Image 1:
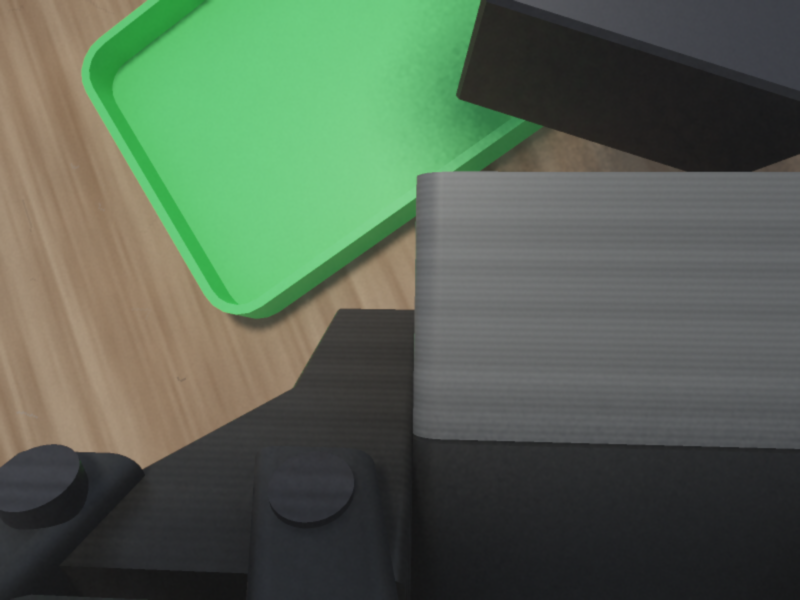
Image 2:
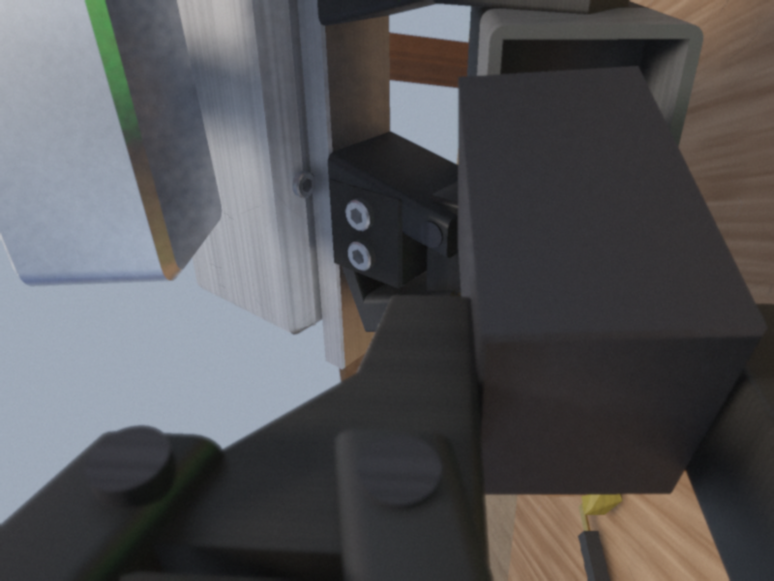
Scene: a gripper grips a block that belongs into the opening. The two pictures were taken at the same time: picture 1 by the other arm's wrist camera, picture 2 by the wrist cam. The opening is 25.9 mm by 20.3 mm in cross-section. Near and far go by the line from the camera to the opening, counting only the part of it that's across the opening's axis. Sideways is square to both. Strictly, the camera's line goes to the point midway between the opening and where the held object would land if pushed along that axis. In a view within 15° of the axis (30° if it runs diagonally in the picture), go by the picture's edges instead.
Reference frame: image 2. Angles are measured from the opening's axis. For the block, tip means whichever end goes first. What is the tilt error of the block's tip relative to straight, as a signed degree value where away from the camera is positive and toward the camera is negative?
-15°
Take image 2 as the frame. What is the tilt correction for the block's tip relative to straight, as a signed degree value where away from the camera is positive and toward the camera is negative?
+15°
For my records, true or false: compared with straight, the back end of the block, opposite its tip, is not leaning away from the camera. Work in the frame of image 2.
False
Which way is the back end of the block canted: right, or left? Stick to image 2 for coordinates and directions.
It's canted left.
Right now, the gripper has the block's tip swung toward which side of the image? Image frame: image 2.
Right
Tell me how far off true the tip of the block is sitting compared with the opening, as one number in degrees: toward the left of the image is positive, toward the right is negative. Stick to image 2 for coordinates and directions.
-8°
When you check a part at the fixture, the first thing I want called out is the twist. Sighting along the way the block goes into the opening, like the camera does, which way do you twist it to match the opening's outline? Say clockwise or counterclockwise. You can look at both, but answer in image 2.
clockwise
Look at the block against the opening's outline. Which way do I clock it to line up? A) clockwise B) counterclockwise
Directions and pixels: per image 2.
A
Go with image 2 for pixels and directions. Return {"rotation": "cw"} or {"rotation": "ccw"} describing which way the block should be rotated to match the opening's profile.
{"rotation": "cw"}
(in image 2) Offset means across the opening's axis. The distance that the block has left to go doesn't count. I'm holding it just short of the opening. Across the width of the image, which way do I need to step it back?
To the right.
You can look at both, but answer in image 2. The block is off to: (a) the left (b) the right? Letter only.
a
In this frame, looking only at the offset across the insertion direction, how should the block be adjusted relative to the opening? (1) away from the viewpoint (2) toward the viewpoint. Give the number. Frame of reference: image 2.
1
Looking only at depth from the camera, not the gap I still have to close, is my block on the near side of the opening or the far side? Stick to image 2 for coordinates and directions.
It's on the near side.
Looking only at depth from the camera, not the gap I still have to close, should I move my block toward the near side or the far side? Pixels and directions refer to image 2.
Toward the far side.
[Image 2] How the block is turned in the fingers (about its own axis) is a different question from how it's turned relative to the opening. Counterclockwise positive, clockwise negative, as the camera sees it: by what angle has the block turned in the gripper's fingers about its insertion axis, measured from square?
3°
